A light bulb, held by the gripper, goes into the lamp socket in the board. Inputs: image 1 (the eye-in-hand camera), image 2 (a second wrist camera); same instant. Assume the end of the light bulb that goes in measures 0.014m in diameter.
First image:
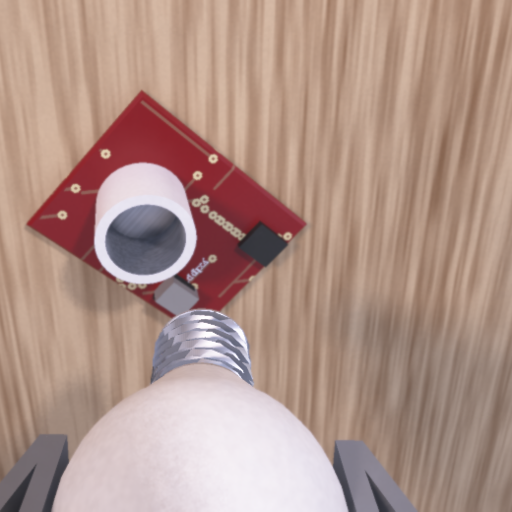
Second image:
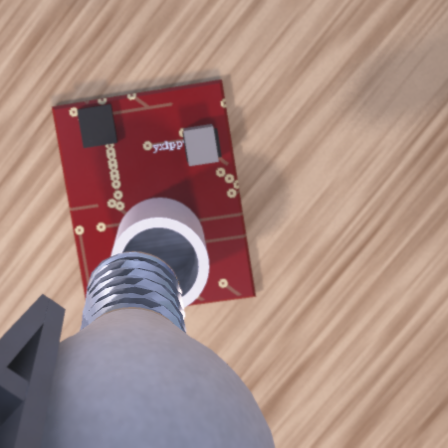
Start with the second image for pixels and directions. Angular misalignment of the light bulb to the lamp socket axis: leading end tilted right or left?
left
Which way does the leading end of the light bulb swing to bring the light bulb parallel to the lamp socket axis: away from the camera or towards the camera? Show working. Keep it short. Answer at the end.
If it were straight, the light bulb would be seen about 23° from end-on
It's seen about 34° from end-on
Its back end leans 34 - 23 = 11° away from the camera, so its leading end points towards the camera
So: away
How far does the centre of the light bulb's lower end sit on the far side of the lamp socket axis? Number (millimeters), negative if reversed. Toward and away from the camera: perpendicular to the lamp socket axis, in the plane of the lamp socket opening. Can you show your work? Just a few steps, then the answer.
The second image: leading end at [134, 291], lamp socket at [159, 265]
The first image: leading end at [202, 348], lamp socket at [146, 240]
Let g be the gap along the axis, d the offset away from the second image's camera, and s the offset to the right in the second image
s ≈ -3.8 mm
In the second image it looks 3.8 mm out along the axis: 0.35 g + 0.94 d + 0.04 s = 3.8
In the first image it looks 16.6 mm out along the axis: 0.5 g - 0.75 d + 0.43 s = 16.6
Solving: g = 27.4 mm, d = -6.0 mm
So: -6.0
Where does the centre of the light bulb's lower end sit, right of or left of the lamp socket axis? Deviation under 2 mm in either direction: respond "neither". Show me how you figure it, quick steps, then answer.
Leading end at [134, 291], lamp socket at [159, 265]
Gap along the axis ≈ 27.2 mm
Pushed straight in, it lands at [142, 233]
Its miss has a component of 19.9 px left
Scale that way ≈ 5.22 px/mm
Offset = 19.9 / 5.22 = 3.8 mm
So: left
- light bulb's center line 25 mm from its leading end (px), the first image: [200, 484]
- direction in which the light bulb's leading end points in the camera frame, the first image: [0.02, -0.26, 0.97]
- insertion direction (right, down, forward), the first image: [-0.14, -0.38, 0.92]
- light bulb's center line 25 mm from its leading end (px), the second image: [130, 430]
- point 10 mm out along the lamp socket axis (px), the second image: [158, 286]
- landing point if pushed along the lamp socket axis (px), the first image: [181, 251]
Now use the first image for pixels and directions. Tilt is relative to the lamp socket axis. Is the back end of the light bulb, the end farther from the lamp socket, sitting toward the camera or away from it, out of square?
Toward the camera
